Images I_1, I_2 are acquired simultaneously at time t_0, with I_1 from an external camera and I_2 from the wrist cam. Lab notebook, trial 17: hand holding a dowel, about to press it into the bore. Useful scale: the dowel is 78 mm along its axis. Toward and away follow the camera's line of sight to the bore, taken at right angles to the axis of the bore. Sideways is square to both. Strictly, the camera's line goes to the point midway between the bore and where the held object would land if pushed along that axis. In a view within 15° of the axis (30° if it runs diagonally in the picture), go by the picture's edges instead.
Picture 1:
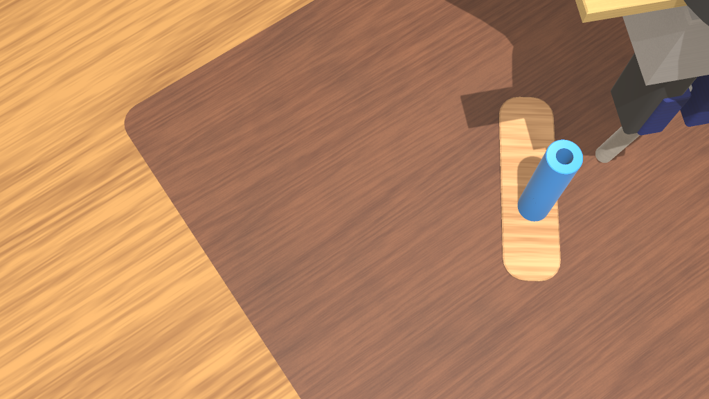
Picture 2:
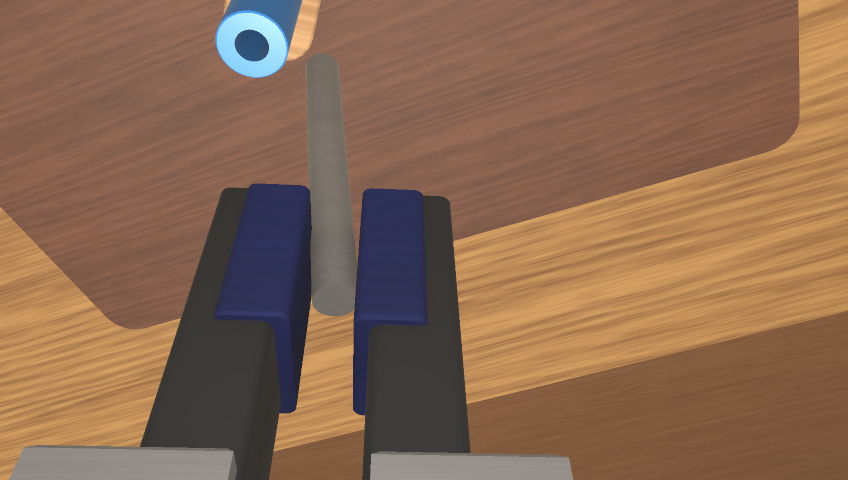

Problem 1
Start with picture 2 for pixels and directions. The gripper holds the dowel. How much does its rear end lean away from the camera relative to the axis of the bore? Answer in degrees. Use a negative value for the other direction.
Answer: +1

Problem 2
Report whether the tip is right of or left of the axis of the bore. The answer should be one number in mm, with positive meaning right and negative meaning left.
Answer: +18.0

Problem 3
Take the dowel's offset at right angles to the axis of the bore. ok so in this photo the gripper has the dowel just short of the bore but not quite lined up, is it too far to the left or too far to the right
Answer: too far to the right
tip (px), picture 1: [603, 154]
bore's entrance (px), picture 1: [564, 156]
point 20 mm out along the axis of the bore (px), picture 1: [574, 140]
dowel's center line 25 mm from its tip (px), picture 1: [625, 135]
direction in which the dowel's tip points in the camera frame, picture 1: [-0.13, 0.31, 0.94]
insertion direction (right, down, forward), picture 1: [-0.01, 0.34, 0.94]
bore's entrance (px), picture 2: [251, 45]
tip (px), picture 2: [322, 68]
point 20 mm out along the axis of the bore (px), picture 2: [237, 84]
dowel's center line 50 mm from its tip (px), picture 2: [329, 195]
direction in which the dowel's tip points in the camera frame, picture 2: [-0.13, -0.69, 0.71]
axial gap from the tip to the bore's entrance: 3.0 mm
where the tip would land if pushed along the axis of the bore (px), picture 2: [323, 62]
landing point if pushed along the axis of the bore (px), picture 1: [601, 157]
